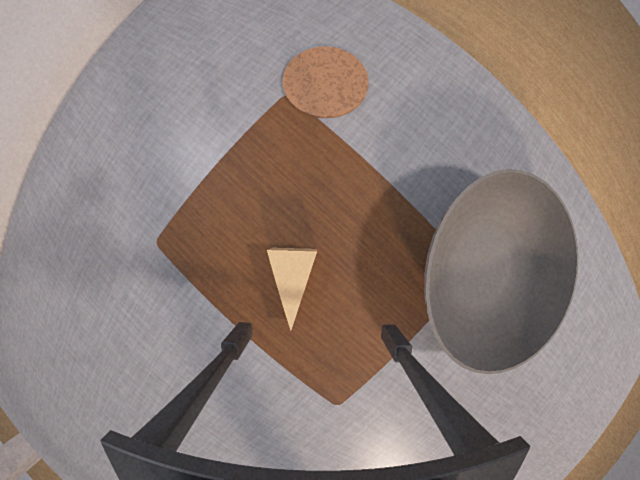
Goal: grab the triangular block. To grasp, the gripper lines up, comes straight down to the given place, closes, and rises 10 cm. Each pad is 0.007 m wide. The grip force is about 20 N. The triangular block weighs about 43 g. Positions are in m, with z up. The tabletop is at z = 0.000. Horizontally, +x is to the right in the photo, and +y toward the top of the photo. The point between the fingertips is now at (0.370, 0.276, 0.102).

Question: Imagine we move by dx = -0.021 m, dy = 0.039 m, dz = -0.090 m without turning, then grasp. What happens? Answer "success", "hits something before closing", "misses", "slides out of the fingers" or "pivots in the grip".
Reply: success

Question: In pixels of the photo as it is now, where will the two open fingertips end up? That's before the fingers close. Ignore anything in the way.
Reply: (250, 254) and (337, 255)

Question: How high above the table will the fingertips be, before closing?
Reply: 0.012 m
